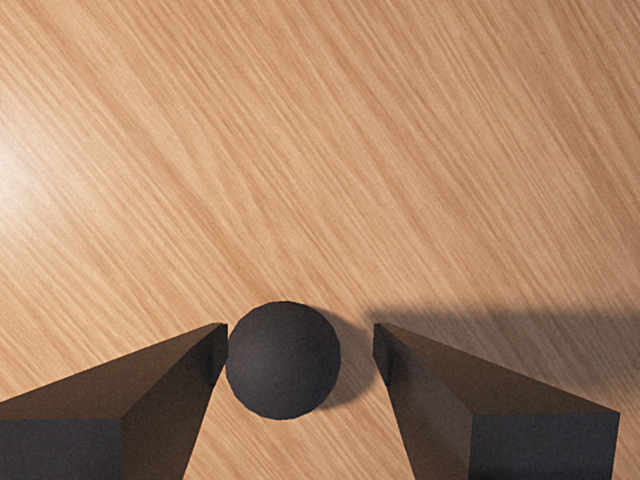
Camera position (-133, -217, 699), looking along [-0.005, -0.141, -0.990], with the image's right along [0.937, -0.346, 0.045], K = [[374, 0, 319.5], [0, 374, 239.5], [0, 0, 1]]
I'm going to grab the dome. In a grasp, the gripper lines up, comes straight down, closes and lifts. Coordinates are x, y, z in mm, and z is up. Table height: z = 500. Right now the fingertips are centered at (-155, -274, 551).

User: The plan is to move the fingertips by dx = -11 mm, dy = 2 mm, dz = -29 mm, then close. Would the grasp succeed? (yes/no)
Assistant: no

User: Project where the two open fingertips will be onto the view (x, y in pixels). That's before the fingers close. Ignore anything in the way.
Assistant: (217, 320) and (340, 320)

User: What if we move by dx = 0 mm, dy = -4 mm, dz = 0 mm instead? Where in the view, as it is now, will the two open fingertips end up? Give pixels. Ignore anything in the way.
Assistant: (231, 348) and (375, 347)

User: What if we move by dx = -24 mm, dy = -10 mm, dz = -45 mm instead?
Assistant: (209, 338) and (321, 338)

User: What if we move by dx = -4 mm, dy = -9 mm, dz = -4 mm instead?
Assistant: (228, 358) and (368, 357)

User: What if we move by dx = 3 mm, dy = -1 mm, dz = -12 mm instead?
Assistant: (240, 329) and (374, 329)

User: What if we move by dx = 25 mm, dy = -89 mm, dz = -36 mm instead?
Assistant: (347, 444) and (456, 442)
